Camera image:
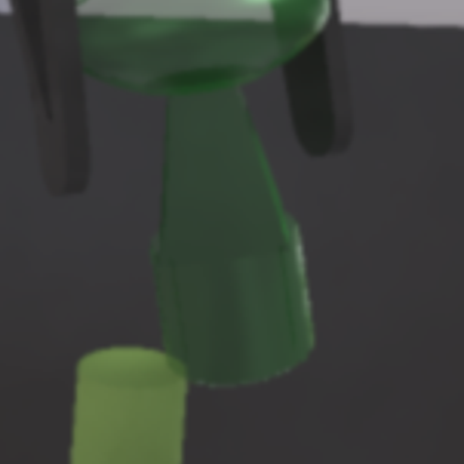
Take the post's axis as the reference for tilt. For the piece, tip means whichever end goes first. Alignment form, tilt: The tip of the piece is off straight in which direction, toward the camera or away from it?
The tip is off straight by 6° away from the camera.
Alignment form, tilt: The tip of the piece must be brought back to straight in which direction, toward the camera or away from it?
The tip must be brought back 6° toward the camera.
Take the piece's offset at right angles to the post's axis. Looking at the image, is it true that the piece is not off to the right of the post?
No
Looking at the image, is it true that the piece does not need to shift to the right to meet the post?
Yes
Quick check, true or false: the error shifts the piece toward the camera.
True
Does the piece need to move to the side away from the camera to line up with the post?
Yes
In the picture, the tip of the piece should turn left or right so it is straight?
left
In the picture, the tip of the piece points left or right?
right
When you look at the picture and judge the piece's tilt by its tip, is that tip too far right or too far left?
The tip is too far right.
